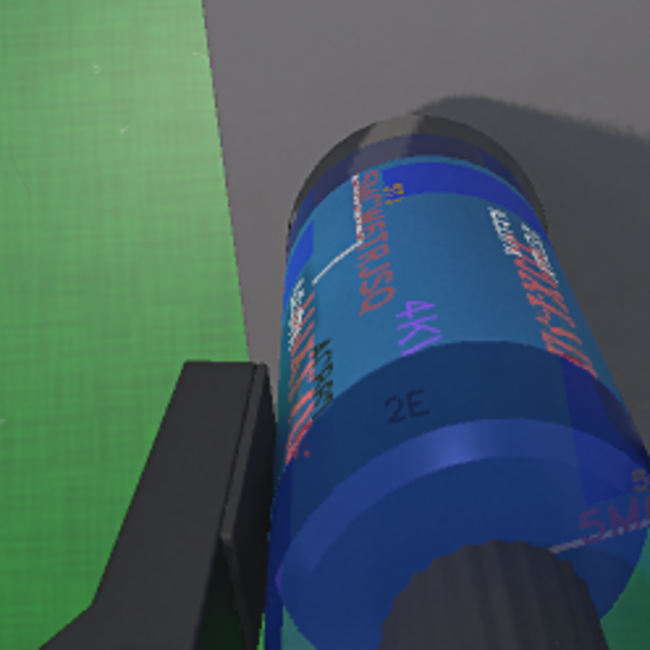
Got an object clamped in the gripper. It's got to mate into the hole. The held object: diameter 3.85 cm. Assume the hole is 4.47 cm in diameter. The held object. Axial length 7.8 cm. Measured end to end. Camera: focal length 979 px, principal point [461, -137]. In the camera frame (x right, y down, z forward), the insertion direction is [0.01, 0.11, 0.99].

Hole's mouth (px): [417, 249]
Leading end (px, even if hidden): [413, 249]
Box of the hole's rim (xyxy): [286, 115, 549, 388]
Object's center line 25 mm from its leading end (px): [432, 348]
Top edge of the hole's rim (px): [418, 115]
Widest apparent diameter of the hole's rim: 273 px
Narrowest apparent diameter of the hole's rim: 261 px
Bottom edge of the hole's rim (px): [417, 388]
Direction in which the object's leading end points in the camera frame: [-0.14, -0.12, 0.98]
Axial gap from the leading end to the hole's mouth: 17 mm
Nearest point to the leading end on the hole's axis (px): [411, 280]
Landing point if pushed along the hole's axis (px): [419, 221]
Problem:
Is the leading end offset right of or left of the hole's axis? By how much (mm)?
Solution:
0 mm
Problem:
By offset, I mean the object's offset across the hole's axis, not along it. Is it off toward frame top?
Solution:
Yes
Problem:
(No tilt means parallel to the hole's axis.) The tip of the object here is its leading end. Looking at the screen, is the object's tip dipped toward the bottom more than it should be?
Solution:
No
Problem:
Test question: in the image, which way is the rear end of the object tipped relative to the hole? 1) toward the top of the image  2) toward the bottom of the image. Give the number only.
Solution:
2
